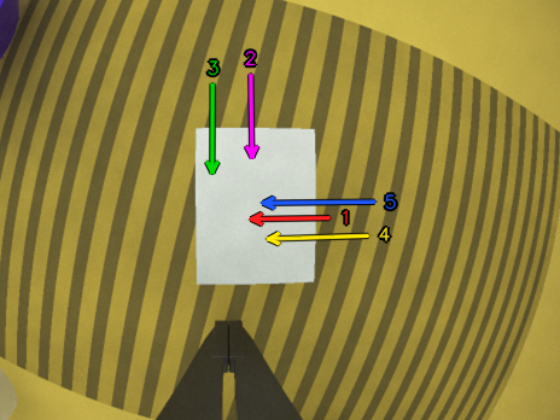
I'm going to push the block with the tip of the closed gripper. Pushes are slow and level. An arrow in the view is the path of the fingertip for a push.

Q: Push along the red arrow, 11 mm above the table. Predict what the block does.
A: It slides, and turns clockwise by about 25° (seen from above).
